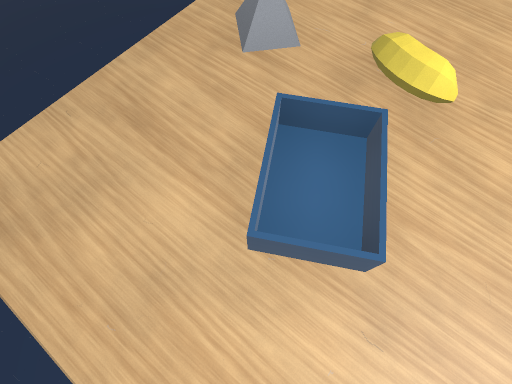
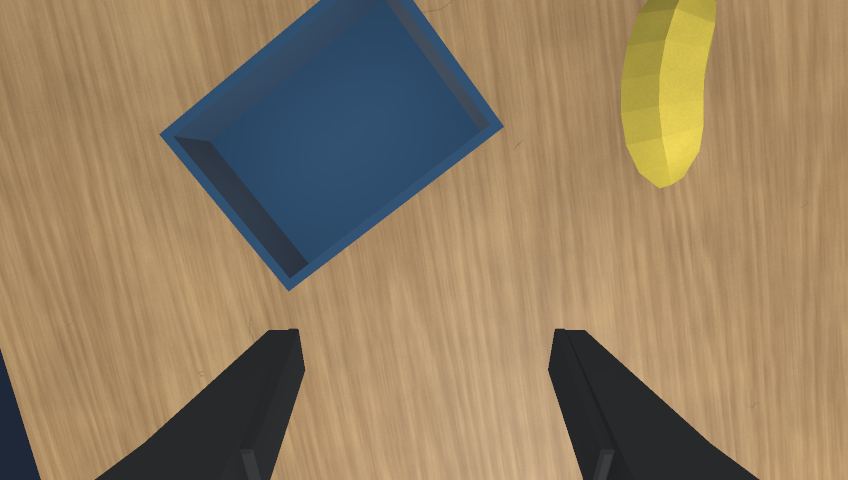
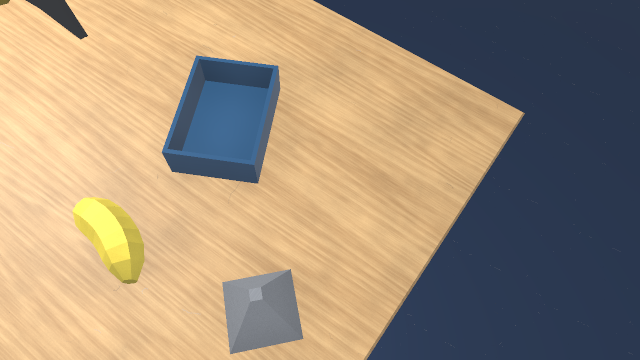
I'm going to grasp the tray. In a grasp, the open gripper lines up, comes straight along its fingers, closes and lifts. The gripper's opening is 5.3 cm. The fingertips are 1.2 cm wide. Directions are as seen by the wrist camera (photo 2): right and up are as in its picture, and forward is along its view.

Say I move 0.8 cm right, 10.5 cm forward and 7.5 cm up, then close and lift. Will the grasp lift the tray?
Yes.
